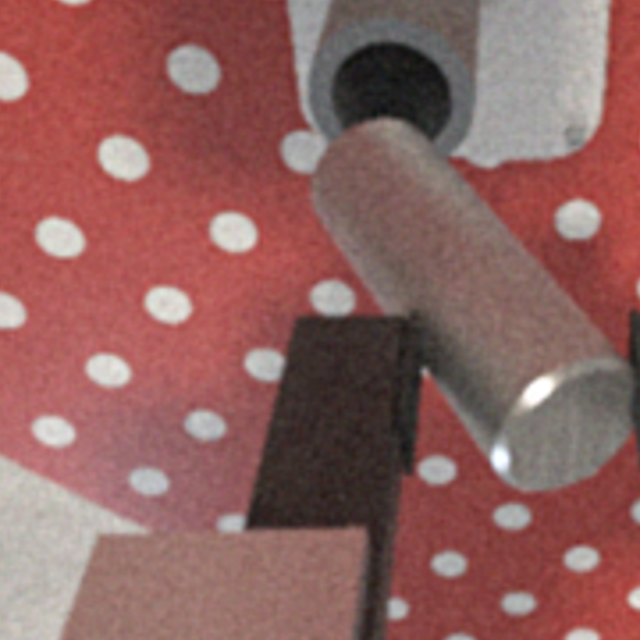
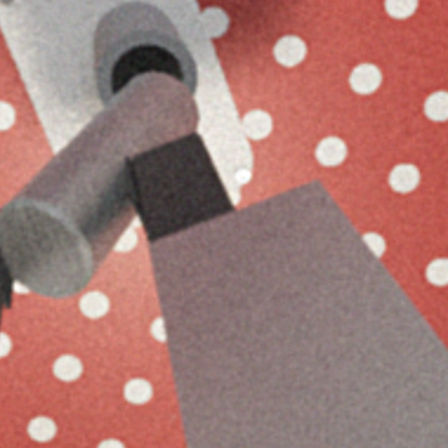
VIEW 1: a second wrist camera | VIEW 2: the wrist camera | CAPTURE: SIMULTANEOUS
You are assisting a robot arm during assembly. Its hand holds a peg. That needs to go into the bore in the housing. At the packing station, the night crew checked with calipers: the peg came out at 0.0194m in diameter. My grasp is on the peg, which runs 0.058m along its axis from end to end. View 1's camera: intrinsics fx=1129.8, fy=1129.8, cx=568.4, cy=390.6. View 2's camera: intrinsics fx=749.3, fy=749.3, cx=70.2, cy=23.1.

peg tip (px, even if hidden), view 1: x=372, y=177
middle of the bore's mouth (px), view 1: x=391, y=99
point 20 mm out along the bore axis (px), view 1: x=381, y=161
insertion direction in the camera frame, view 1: [-0.04, -0.65, 0.76]
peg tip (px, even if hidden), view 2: x=160, y=109
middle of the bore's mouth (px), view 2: x=147, y=80
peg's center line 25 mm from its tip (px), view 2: x=117, y=159
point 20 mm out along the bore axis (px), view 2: x=155, y=103
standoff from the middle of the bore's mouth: 25.1 mm
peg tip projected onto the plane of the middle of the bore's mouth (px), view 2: x=150, y=79
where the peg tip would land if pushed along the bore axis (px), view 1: x=386, y=98
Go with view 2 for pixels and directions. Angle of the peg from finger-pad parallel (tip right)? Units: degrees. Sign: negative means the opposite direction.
+28
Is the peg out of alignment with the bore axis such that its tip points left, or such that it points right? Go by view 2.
right
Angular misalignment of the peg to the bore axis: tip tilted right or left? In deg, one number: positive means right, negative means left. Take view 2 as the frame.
+28
